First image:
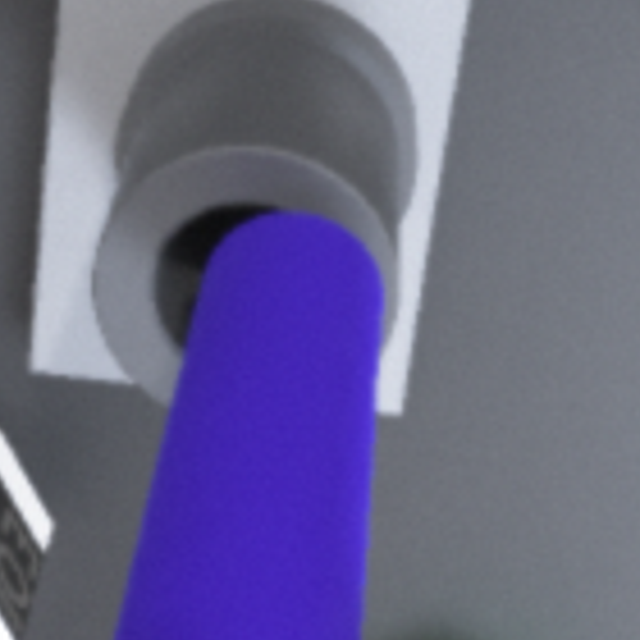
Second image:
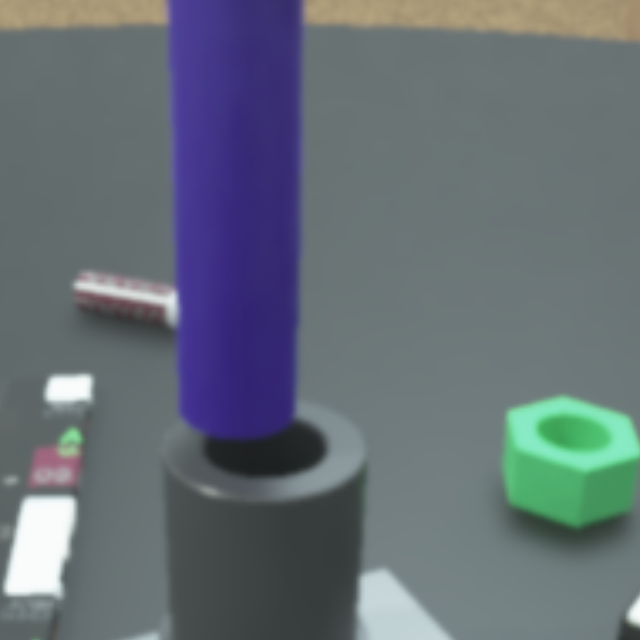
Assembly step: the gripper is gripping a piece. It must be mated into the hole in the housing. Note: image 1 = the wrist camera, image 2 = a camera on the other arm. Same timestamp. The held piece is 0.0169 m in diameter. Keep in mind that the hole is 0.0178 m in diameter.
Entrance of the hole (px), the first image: (245, 293)
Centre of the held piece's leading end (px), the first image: (292, 296)
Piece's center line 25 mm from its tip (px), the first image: (272, 423)
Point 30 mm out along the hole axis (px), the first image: (222, 444)
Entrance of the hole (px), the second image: (264, 444)
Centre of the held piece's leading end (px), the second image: (237, 408)
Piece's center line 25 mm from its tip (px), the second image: (237, 248)
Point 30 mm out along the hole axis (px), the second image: (264, 250)
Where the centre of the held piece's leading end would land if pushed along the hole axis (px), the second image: (237, 433)
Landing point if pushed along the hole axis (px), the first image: (294, 278)
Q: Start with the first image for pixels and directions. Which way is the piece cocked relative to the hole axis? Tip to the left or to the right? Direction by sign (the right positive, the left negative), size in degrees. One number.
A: 1
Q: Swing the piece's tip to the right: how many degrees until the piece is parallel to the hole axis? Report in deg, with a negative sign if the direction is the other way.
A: -1
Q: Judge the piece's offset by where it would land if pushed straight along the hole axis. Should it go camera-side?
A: No.
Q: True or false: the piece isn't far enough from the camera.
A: True
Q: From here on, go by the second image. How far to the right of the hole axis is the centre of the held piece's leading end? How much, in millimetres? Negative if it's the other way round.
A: -4
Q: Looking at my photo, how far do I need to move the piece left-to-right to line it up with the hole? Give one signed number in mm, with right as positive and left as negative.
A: +4 mm
